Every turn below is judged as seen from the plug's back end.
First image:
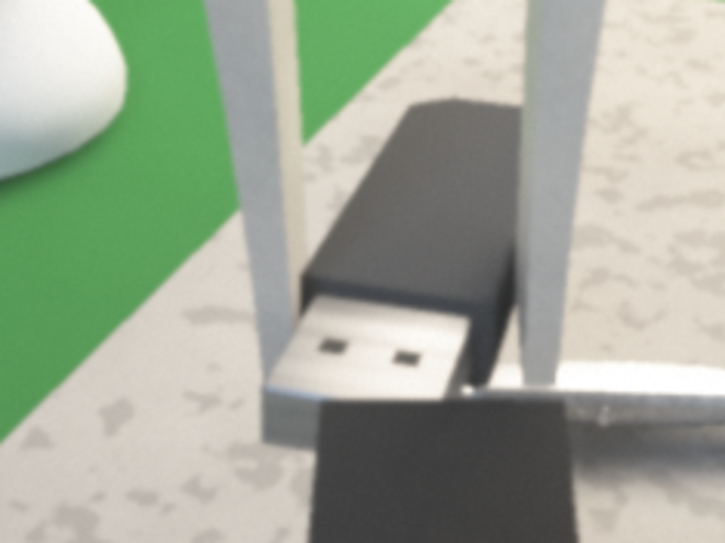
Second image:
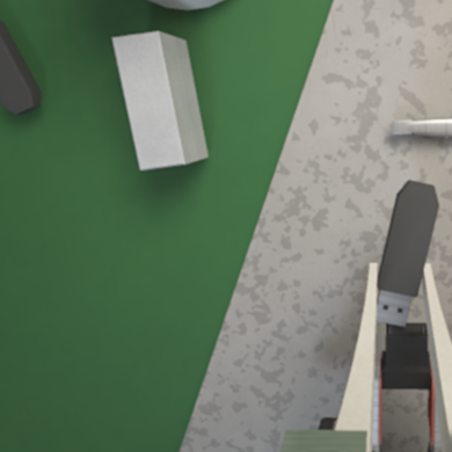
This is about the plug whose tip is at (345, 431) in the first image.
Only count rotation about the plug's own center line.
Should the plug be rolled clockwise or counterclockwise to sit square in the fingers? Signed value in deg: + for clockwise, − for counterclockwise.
1.7
